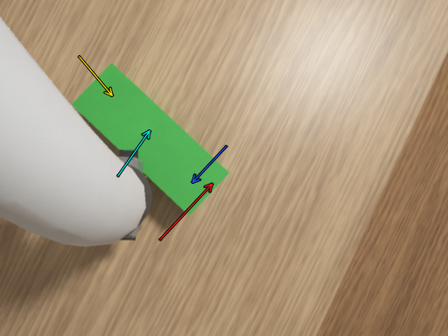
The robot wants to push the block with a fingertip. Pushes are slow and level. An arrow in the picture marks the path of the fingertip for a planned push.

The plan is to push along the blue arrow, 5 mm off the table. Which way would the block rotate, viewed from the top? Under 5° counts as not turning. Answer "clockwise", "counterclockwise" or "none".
clockwise
